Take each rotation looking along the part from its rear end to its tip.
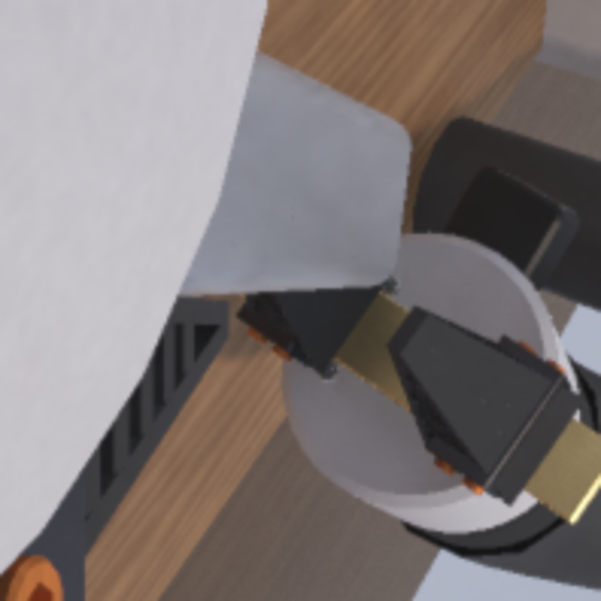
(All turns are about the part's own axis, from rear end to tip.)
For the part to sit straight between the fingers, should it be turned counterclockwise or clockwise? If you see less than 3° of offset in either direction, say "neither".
counterclockwise
